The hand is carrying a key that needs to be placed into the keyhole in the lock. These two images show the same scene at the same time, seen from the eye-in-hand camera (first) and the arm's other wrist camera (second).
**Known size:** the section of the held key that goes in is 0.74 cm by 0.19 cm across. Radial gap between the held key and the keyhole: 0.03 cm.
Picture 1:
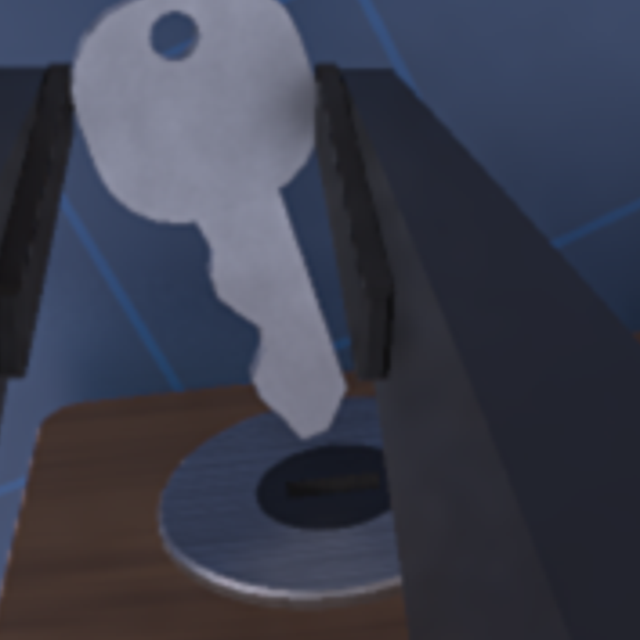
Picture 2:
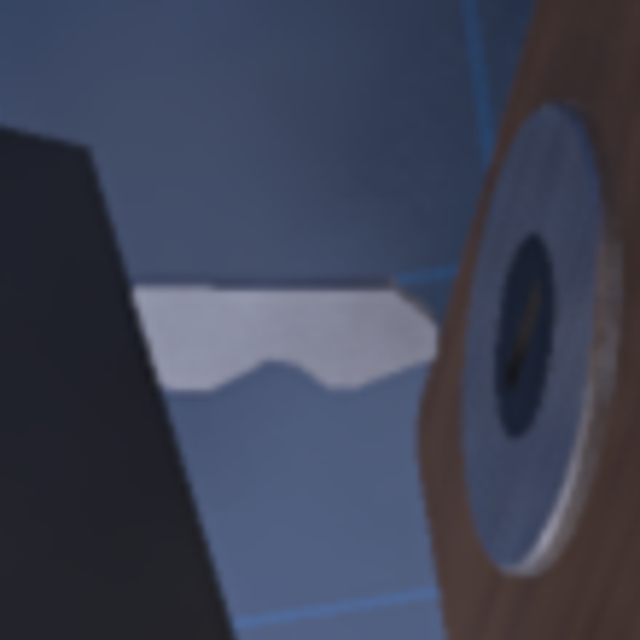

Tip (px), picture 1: (312, 429)
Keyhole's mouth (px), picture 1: (332, 485)
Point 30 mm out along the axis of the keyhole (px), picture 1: (290, 169)
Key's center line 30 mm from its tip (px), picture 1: (198, 108)
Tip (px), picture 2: (436, 335)
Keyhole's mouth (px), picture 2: (524, 336)
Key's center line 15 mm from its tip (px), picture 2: (203, 334)
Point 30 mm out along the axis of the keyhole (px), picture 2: (61, 292)
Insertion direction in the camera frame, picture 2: [0.99, 0.12, 0.05]
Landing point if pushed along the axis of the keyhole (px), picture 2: (518, 342)
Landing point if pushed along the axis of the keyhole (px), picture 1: (319, 482)
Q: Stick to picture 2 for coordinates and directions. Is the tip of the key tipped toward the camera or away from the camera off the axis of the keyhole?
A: Toward
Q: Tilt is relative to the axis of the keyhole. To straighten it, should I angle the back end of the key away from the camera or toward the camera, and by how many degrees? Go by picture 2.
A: Toward the camera, 10 degrees
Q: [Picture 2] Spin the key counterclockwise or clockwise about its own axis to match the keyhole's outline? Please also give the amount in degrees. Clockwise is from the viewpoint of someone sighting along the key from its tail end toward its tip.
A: Clockwise, 13°
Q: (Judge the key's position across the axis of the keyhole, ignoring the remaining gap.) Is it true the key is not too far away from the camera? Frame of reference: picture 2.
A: No
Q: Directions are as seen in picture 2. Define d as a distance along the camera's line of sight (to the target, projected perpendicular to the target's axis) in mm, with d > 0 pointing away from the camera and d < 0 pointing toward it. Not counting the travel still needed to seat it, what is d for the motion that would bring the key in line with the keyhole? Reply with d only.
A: -1.2
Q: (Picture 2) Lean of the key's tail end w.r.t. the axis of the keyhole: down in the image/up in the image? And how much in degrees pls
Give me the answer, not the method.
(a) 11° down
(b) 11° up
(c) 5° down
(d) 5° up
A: c
